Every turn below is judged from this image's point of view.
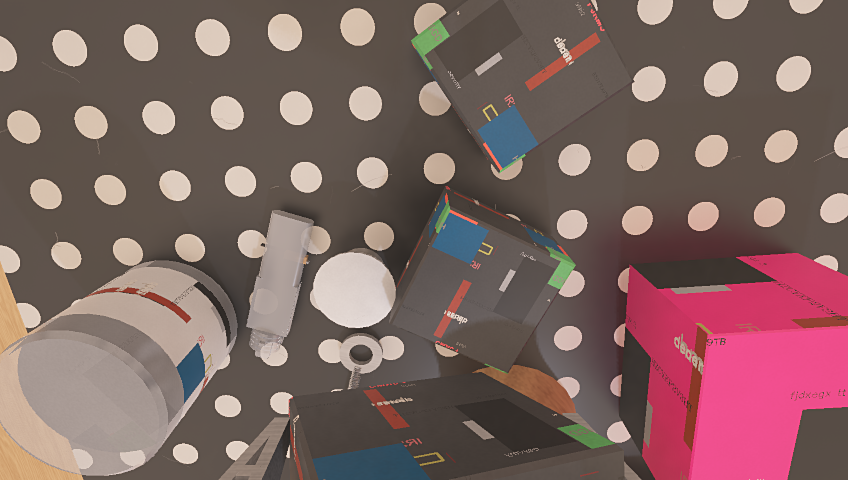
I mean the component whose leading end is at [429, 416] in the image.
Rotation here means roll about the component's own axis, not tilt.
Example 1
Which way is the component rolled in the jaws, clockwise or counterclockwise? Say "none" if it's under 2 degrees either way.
counterclockwise
